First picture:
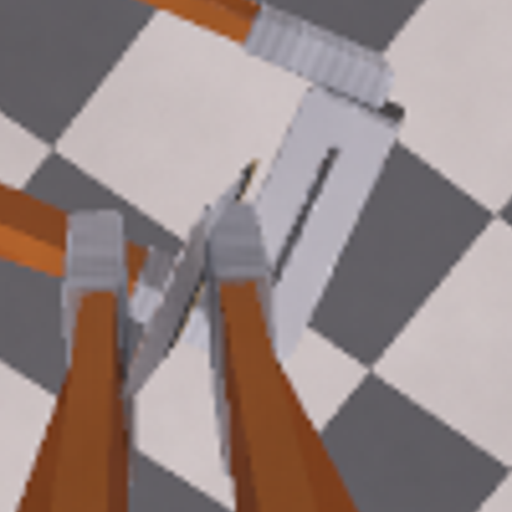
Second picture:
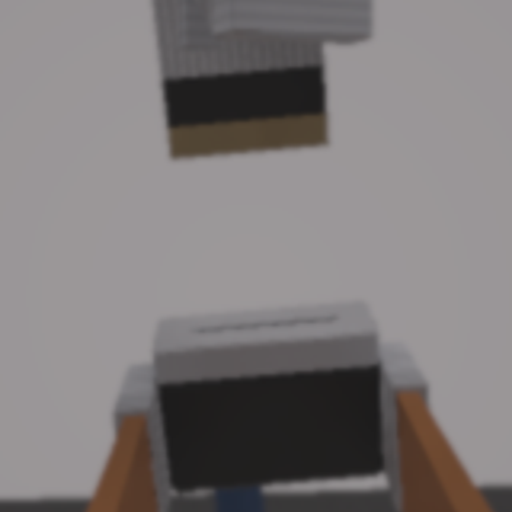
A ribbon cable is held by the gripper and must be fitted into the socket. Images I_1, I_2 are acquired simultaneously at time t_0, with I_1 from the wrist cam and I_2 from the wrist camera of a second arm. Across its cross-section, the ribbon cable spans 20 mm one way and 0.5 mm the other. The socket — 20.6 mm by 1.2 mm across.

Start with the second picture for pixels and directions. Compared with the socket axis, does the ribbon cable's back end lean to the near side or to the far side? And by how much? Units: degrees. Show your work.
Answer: If it were straight, the ribbon cable would be seen about 77° from end-on
It's seen about 77° from end-on
Its back end leans 77 - 77 = 0°
Final answer: 0°
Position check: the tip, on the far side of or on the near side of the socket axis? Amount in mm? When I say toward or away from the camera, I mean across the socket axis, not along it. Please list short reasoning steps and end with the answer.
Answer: Tip at x=249, y=152, socket at x=263, y=324
Gap along the axis ≈ 26.3 mm
Pushed straight in, it lands at x=266, y=341
Its miss has a component of 17.1 px to the near side
Scale that way ≈ 2.94 px/mm
Offset = 17.1 / 2.94 = 5.8 mm
Final answer: Near side, 5.8 mm
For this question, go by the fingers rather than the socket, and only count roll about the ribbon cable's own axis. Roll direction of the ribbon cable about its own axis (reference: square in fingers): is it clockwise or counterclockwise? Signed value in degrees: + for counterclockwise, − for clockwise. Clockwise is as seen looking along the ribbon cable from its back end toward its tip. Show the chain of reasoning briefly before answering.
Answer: Across its tip, its midline runs from x=173, y=159 to x=326, y=145
Square in the fingers, that would run from x=180, y=166 to x=314, y=138
So it's rolled about 27° clockwise
Final answer: -27
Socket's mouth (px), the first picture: x=297, y=226
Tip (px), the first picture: x=218, y=248
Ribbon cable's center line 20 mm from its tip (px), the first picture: x=182, y=290
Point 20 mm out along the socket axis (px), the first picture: x=277, y=259
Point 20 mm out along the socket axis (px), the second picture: x=251, y=188
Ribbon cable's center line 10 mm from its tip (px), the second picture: x=242, y=71
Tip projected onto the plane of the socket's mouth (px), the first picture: x=252, y=205
